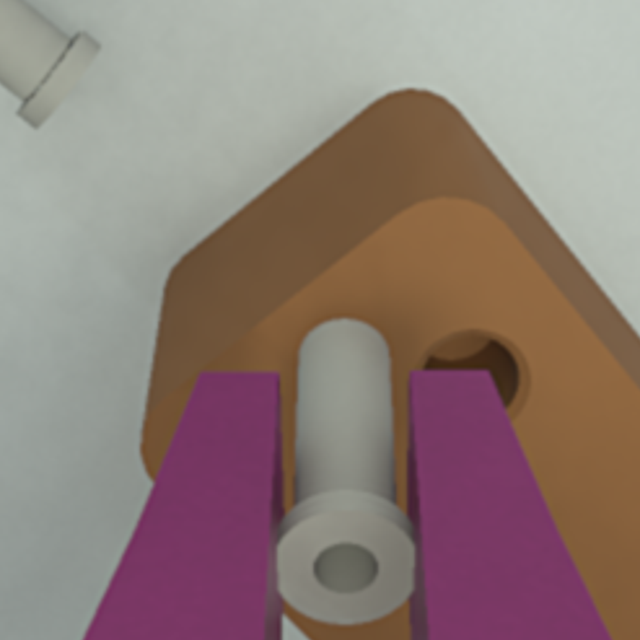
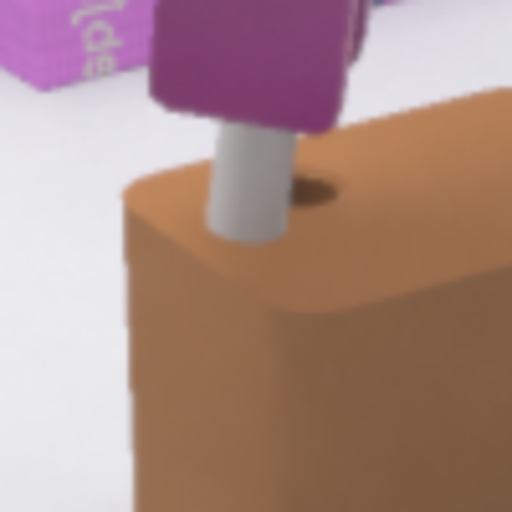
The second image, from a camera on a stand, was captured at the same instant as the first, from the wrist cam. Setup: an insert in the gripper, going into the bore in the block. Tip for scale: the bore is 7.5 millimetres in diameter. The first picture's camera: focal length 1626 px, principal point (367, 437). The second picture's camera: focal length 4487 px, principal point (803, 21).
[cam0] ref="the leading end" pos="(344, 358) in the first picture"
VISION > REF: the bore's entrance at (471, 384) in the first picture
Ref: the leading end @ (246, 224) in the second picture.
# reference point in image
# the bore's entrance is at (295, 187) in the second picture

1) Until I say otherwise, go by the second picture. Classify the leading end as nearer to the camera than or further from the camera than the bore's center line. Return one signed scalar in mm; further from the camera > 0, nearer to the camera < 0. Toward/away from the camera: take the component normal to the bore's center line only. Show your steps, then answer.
The second picture: leading end at (246, 224), bore at (295, 187)
The first picture: leading end at (344, 358), bore at (471, 384)
Let g be the gap along the axis, d the offset away from the second picture's camera, and s the offset to the right in the second picture
s ≈ -4.2 mm
In the second picture it looks -3.0 mm out along the axis: 0.92 g + 0.4 d = -3.0
In the first picture it looks -8.4 mm across the axis (right is positive): 1.0 d - 0.1 s = -8.4
Solving: g = 0.6 mm, d = -8.8 mm
=> -8.8
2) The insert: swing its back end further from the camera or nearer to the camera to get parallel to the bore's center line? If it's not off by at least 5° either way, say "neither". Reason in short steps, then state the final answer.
Leading end at (246, 224)
10 mm back along its center line: (259, 117)
If it were straight, that would be at (242, 114)
The difference has a component of 2.9 px nearer to the camera
At about 4.66 px/mm, that's 2.9 / 4.66 = 0.6 mm
Its back end leans asin(0.6 / 10) = 3° that way, so its leading end points further from the camera
=> neither
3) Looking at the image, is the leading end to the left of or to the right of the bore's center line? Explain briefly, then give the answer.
Leading end at (246, 224), bore at (295, 187)
Gap along the axis ≈ 0.6 mm
Pushed straight in, it lands at (246, 231)
Its miss has a component of 50.4 px to the left
Scale that way ≈ 11.89 px/mm
Offset = 50.4 / 11.89 = 4.2 mm
=> Left
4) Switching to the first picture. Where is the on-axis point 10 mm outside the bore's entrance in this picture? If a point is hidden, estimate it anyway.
(487, 444)
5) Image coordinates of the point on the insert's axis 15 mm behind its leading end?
(345, 478)
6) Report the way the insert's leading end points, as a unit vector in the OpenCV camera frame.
[-0.02, -0.57, 0.82]
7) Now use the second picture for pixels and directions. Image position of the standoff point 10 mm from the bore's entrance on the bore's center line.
(292, 79)
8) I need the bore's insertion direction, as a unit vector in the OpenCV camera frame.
[-0.02, 0.93, 0.37]
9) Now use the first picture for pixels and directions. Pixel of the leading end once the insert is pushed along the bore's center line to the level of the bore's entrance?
(343, 354)
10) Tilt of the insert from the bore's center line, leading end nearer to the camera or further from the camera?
Nearer
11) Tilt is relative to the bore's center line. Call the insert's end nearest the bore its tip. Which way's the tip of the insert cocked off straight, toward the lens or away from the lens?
Toward
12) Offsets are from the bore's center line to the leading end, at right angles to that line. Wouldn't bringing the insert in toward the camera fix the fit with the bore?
No
